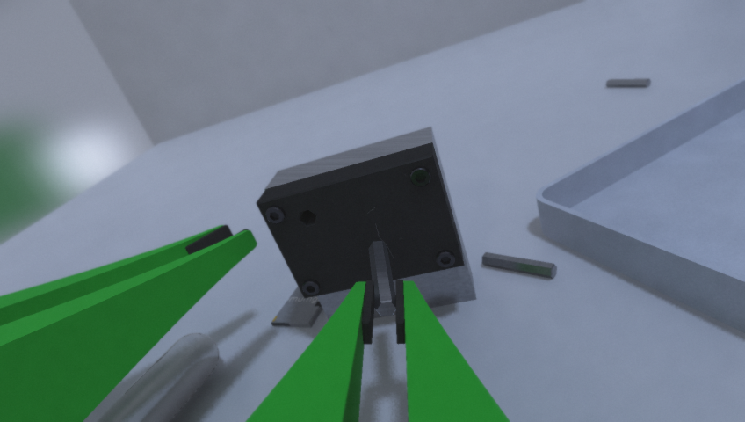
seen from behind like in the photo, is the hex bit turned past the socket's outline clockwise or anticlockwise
clockwise
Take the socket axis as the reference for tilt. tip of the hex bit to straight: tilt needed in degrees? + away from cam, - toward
-3°
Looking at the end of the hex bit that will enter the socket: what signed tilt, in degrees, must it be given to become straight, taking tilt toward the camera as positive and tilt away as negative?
3°
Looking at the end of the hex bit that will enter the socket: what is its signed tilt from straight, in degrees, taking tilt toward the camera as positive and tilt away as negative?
-3°
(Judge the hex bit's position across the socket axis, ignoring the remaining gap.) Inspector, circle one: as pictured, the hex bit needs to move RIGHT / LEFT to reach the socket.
Left
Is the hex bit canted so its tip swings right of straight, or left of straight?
Left
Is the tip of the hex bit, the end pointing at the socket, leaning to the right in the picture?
No
